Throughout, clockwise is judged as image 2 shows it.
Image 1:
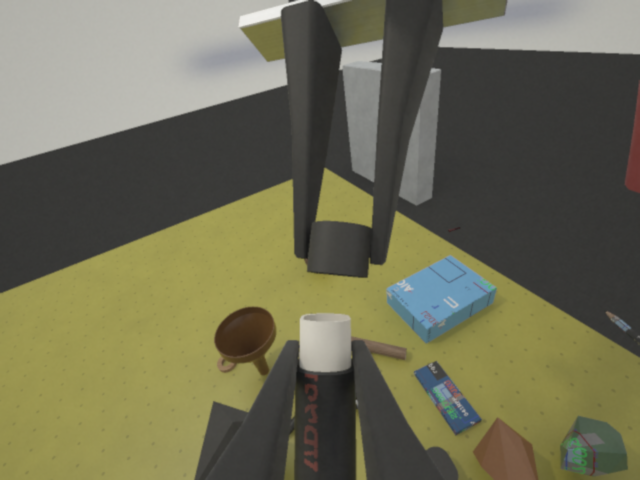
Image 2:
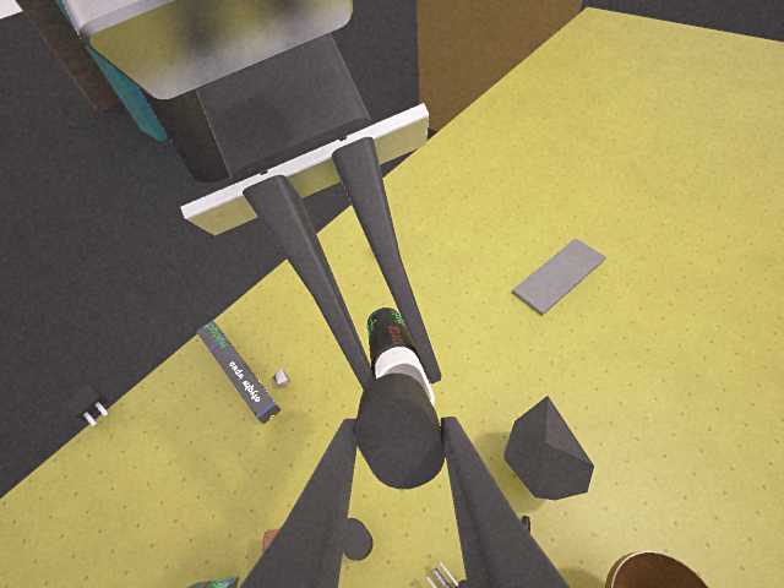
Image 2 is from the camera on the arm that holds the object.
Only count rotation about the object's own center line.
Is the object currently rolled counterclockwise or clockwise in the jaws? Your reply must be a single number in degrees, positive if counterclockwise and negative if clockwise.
+25.7
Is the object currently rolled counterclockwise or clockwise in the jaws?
counterclockwise
